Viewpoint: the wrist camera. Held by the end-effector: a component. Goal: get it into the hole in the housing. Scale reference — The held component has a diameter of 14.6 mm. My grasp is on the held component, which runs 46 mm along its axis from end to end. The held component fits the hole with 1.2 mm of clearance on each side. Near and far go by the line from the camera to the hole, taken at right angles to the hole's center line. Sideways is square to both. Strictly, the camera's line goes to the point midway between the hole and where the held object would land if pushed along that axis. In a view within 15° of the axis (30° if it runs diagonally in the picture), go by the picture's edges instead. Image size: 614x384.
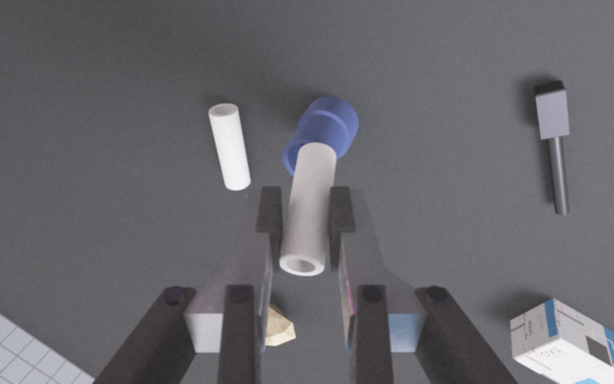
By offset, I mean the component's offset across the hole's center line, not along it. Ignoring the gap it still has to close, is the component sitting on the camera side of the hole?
Yes
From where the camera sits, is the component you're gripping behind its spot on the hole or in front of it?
In front
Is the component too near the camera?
Yes
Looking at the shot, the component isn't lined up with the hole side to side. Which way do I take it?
Left
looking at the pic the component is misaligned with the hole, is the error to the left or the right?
to the right
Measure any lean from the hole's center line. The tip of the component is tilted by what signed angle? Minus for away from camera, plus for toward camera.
+8°
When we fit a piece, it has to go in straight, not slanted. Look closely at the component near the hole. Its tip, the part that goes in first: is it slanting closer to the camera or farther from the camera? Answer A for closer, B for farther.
A
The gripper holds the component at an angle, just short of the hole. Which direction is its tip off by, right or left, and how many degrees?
Left, 17 degrees
